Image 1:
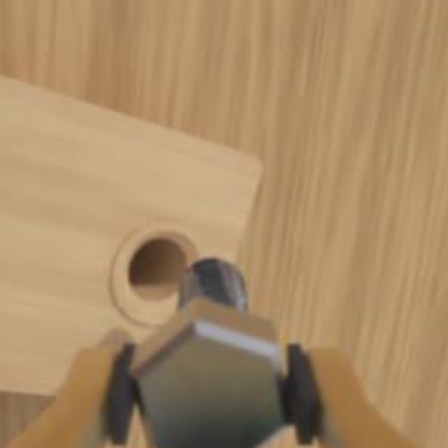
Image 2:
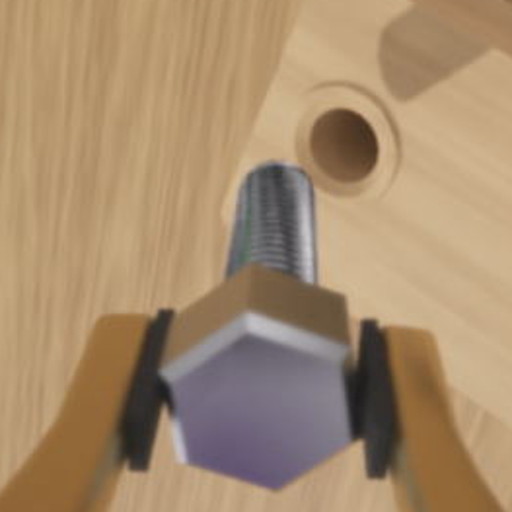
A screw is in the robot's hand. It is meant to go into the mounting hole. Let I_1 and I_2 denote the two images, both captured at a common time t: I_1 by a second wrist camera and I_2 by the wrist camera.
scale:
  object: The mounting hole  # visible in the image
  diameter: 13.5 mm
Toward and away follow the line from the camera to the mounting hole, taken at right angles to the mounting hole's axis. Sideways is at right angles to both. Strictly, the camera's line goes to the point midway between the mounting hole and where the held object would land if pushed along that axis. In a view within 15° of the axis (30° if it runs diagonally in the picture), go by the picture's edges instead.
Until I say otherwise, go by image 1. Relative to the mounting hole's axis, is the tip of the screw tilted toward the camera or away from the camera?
away
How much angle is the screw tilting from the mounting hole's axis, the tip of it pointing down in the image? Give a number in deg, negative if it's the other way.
-14
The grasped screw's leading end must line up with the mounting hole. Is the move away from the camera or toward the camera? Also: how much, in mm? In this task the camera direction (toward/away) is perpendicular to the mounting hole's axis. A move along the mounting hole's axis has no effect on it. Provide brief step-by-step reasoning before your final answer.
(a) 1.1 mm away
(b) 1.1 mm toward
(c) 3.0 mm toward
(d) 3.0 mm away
Image 1: tip at (212, 287), mounting hole at (162, 273)
Image 2: tip at (276, 194), mounting hole at (338, 148)
Let g be the gap along the axis, d the offset away from image 1's camera, and s the offset downward in image 1
s ≈ -2.3 mm
In image 1 it looks 9.0 mm out along the axis: 0.52 g + 0.85 d + 0.01 s = 9.0
In image 2 it looks 1.8 mm across the axis (down is positive): -0.95 d - 0.31 s = 1.8
Solving: g = 19.2 mm, d = -1.1 mm
Answer: a
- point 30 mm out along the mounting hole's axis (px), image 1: (241, 319)
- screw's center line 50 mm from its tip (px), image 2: (263, 401)
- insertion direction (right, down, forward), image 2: [0.45, -0.21, 0.87]
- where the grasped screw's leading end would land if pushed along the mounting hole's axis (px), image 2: (335, 162)
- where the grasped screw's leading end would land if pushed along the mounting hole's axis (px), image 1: (163, 260)
